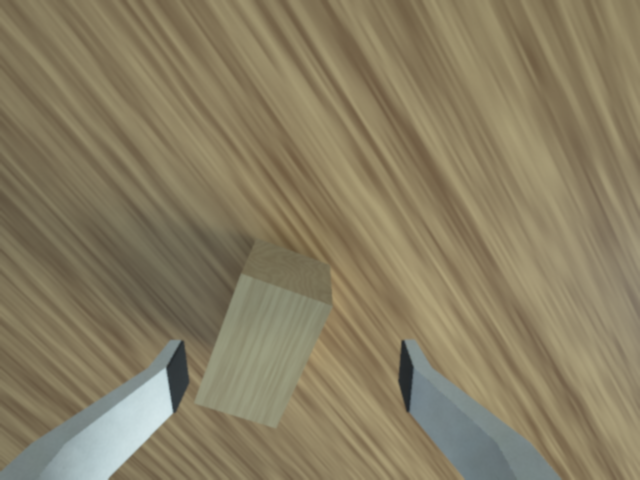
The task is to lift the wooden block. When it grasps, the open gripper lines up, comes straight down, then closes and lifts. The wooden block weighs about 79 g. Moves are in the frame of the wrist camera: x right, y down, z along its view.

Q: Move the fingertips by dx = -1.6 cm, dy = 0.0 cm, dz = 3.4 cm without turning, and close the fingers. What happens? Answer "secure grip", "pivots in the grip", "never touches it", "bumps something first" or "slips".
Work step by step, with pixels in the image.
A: Open fingertips: [178, 339] and [353, 339]
Their height above the table: 3.0 cm
Way in: clear.
The fingers overlap it by 1.5 cm from their tips.
Width at the pads: 5.1 cm
Once gripped, the pads press on it about 10° from head-on.
Weight: about 79 g
Center of mass: [266, 329], 0.1 cm horizontally from the middle of where it's gripped
The pads can hold that.
Answer: secure grip

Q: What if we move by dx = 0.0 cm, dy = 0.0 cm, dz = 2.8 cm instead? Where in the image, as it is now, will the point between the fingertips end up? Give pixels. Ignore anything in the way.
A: [297, 343]

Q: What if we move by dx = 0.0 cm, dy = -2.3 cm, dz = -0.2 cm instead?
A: [293, 305]

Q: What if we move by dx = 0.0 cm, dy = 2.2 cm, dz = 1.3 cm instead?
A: [295, 403]

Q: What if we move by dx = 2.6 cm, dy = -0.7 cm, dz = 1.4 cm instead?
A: [355, 334]
